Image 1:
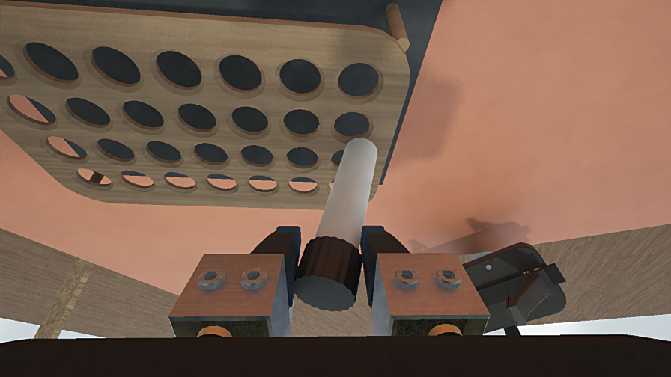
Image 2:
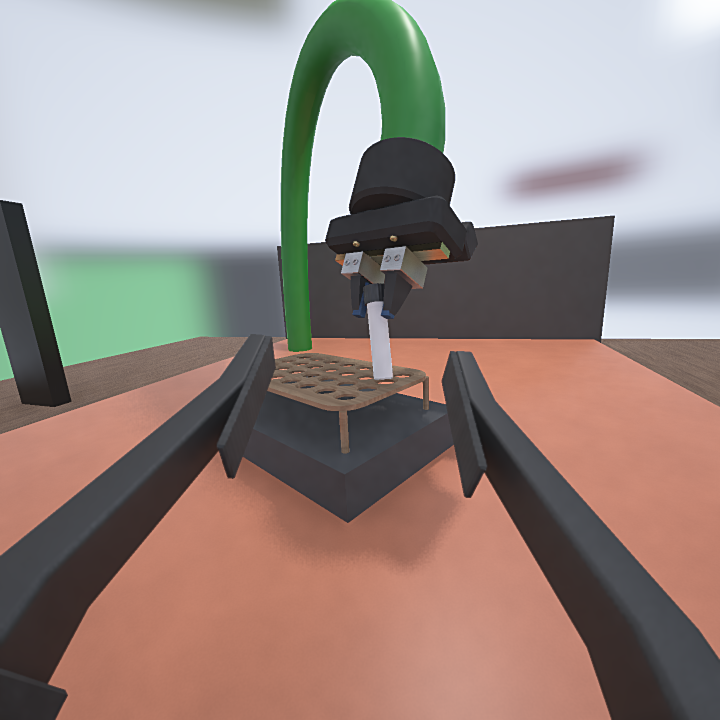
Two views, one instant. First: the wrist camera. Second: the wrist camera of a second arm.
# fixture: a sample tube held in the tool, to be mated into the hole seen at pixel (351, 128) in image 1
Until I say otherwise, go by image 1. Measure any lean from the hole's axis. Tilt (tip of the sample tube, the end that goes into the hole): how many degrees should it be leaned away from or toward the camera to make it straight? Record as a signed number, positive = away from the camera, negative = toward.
-13.0°
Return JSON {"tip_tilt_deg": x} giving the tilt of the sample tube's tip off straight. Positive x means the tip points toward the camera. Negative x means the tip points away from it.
{"tip_tilt_deg": -13.0}
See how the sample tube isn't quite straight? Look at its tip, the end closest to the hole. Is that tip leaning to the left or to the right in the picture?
Right
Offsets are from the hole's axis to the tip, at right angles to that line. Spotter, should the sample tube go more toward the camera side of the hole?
Yes
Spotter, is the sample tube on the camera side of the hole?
No
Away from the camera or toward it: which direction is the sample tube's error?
Away from the camera.
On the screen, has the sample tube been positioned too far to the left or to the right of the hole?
It has been positioned too far to the right.
